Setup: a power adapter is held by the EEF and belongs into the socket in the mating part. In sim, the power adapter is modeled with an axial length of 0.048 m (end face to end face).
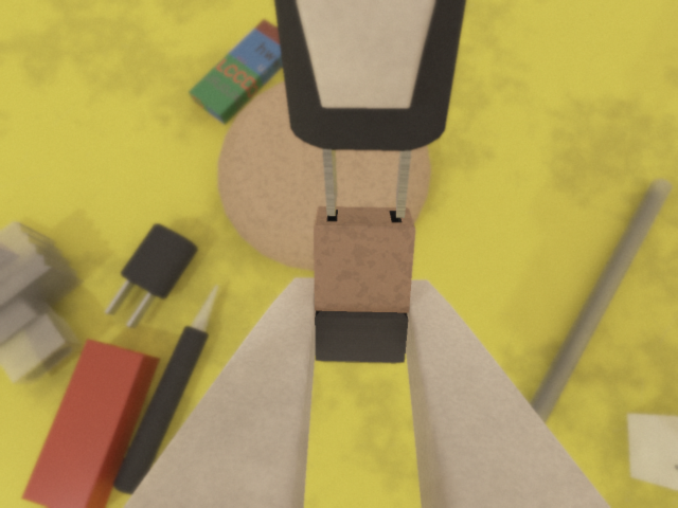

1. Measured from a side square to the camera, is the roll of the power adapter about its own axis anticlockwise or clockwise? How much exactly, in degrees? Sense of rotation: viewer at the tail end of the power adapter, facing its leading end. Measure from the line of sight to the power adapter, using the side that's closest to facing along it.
1.3° clockwise
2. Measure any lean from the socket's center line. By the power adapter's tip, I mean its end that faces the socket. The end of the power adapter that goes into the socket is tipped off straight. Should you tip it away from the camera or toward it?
toward
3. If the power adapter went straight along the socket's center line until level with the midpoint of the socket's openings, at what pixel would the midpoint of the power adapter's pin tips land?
[365, 226]
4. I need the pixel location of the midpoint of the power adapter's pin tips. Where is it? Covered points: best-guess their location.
[366, 206]
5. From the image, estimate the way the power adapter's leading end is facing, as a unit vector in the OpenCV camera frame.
[0.03, 0.65, 0.76]
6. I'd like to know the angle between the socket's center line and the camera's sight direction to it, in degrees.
69.3
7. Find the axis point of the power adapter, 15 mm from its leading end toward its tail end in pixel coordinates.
[367, 139]
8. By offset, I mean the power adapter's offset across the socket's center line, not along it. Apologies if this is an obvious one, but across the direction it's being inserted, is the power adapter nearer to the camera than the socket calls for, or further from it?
nearer
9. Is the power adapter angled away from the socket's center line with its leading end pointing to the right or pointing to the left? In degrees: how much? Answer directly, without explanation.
0.8° right
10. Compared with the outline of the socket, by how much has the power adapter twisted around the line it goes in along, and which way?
Clockwise, 3.0°.
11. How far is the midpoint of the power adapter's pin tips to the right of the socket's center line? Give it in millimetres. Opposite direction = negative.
0.4
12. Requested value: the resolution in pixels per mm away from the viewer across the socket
1.8
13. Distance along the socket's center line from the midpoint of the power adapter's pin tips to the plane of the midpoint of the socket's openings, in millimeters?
4.0 mm
